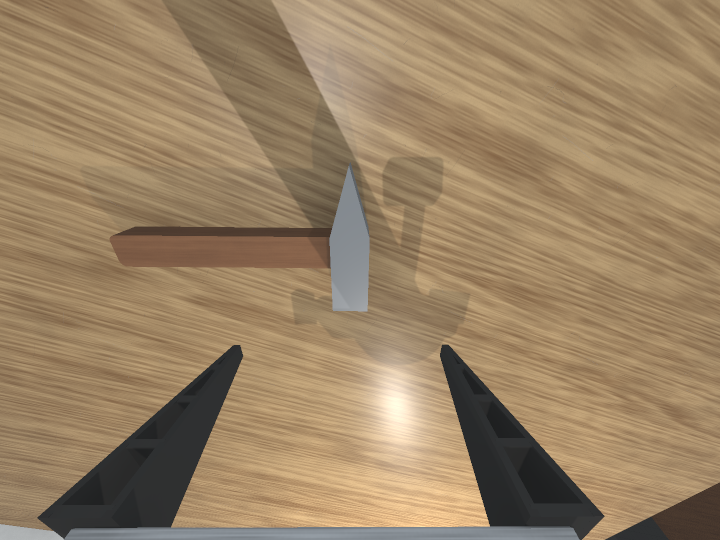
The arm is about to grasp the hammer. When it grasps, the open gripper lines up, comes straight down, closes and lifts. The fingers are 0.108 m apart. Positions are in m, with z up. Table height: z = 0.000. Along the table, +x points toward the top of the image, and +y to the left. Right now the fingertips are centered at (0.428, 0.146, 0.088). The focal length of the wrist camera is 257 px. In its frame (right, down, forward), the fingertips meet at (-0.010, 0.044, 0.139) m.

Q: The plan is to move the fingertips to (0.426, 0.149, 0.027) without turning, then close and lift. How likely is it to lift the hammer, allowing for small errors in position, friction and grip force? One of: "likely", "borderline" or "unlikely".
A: borderline
